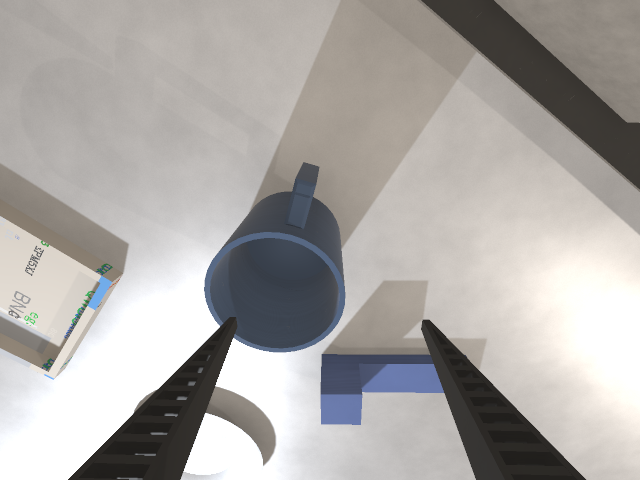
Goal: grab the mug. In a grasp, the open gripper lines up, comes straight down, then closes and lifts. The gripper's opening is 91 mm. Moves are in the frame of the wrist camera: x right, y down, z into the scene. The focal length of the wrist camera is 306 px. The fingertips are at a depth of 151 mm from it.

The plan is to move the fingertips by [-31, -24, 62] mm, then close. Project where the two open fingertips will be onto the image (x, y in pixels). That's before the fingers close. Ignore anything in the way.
[216, 263] and [346, 264]

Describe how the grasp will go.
It's held firmly, and lifts cleanly.

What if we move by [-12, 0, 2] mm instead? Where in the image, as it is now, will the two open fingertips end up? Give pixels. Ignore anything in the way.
[214, 320] and [396, 323]

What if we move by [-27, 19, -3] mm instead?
[180, 362] and [368, 365]

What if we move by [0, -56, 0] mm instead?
[236, 209] and [421, 209]

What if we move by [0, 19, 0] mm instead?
[236, 360] and [421, 363]

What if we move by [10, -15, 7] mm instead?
[259, 289] and [437, 291]

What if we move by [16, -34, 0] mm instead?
[269, 253] and [455, 254]

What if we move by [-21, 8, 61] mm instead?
[230, 310] and [362, 312]

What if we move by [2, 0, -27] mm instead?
[225, 339] and [449, 342]
